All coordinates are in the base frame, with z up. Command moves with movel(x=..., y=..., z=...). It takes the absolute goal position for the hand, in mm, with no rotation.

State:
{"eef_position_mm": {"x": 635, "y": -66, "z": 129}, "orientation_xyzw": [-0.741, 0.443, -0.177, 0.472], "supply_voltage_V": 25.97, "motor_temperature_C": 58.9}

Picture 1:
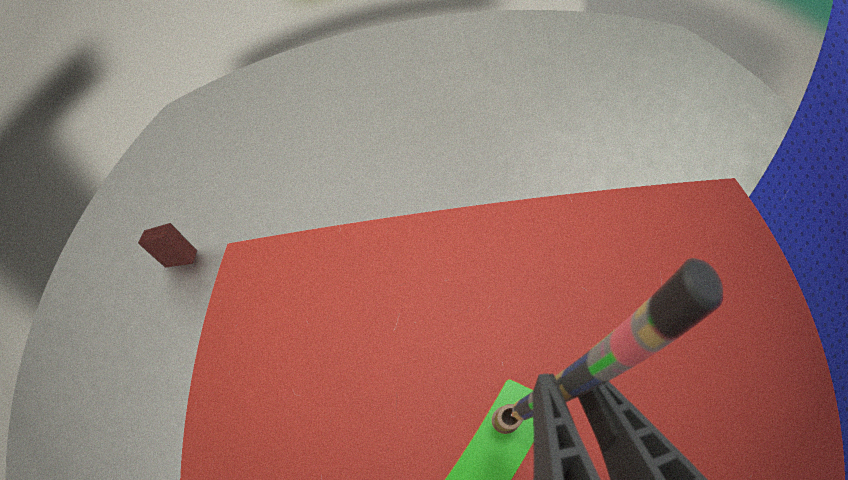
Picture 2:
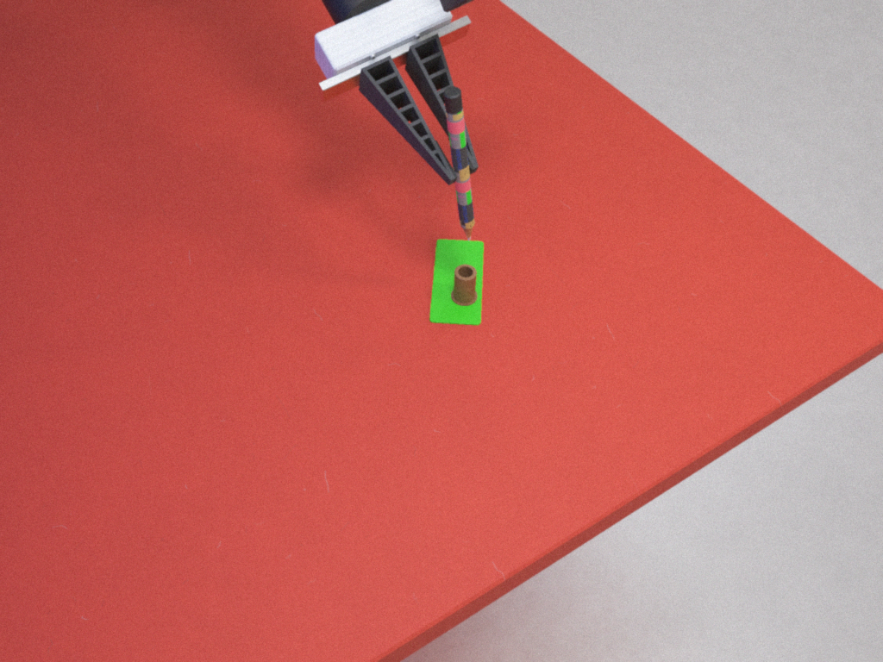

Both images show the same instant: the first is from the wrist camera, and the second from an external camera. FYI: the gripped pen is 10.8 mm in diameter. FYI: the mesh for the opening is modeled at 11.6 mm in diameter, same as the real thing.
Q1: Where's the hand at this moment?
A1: {"x": 635, "y": -66, "z": 129}
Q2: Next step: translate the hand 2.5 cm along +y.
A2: movel(x=635, y=-41, z=129)
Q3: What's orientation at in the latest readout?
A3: [-0.741, 0.443, -0.177, 0.472]
